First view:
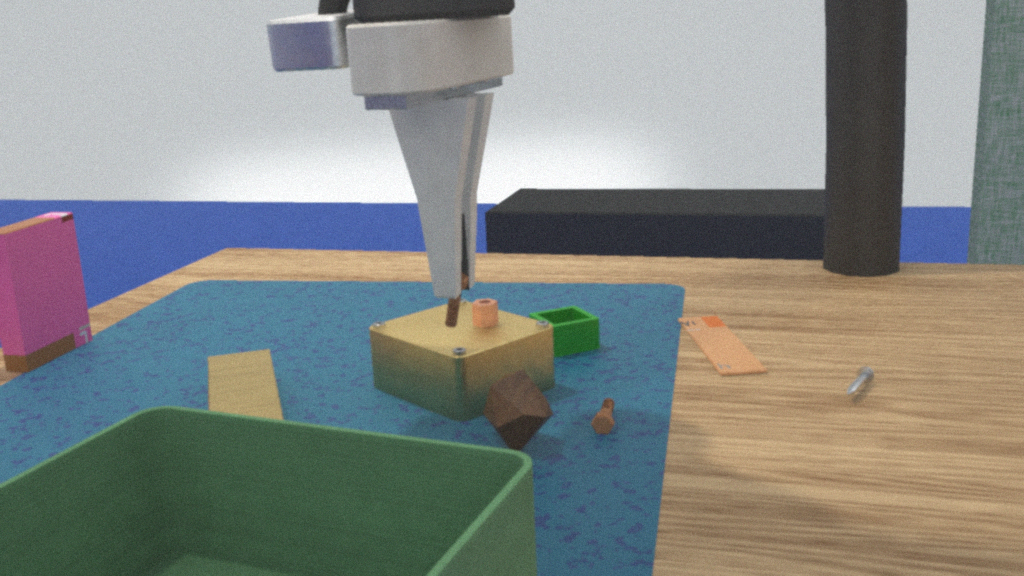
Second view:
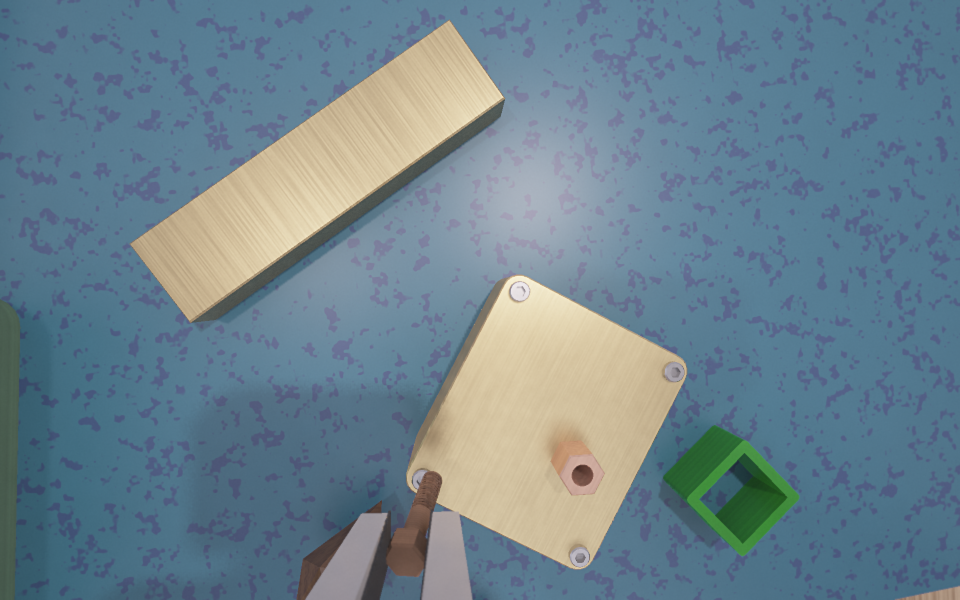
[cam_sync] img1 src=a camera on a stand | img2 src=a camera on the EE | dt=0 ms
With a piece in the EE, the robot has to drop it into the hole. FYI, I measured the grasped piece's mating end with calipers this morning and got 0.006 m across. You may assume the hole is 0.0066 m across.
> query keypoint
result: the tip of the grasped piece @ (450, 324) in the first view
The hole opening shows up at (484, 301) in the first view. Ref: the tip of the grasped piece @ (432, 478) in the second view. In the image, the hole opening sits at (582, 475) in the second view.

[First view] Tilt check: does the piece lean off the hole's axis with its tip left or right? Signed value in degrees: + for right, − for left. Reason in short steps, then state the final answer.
Tip at (450, 324)
10 mm back along its center line: (453, 307)
If it were straight, that would be at (449, 305)
The difference has a component of 3.6 px right
At about 2.06 px/mm, that's 3.6 / 2.06 = 1.7 mm
Its back end leans asin(1.7 / 10) = 10° that way, so its tip points left
Answer: -10

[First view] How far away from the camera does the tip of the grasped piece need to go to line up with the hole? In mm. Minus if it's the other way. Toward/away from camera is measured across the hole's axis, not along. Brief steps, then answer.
The first view: tip at (450, 324), hole at (484, 301)
The second view: tip at (432, 478), hole at (582, 475)
Let g be the gap along the axis, d the offset away from the first view's camera, and s the offset to the right in the first view
s ≈ -17.8 mm
In the first view it looks -10.2 mm out along the axis: 0.96 g + 0.28 d = -10.2
In the second view it looks -36.0 mm across the axis (right is positive): 0.98 d - 0.2 s = -36.0
Solving: g = 1.1 mm, d = -40.4 mm
Answer: +40.4

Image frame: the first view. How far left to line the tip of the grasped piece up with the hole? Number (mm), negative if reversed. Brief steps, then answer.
Tip at (450, 324), hole at (484, 301)
Gap along the axis ≈ 1.0 mm
Pushed straight in, it lands at (450, 326)
Its miss has a component of 34.9 px left
Scale that way ≈ 1.97 px/mm
Offset = 34.9 / 1.97 = 17.7 mm
Answer: -17.7

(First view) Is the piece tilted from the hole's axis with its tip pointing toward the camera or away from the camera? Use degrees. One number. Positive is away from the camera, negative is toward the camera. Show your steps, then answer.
Tip at (450, 324)
10 mm back along its center line: (453, 307)
If it were straight, that would be at (449, 305)
The difference has a component of 1.6 px toward the camera
At about 0.57 px/mm, that's 1.6 / 0.57 = 2.8 mm
Its back end leans asin(2.8 / 10) = 16° that way, so its tip points away from the camera
Answer: +16
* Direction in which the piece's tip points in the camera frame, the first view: [-0.14, 0.85, 0.51]
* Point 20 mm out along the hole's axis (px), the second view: (606, 509)
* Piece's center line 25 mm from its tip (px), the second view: (407, 552)
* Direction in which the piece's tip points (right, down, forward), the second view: [0.13, -0.29, 0.95]
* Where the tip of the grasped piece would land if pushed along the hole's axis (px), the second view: (433, 477)

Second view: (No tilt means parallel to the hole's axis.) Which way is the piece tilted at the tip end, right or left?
Right

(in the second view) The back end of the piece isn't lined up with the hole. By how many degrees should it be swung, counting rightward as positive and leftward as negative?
+14°

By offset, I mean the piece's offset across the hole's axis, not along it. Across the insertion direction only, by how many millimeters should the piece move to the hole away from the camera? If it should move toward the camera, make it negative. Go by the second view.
+12.5 mm

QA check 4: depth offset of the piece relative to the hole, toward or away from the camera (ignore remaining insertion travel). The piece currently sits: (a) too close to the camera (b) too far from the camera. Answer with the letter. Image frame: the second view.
a
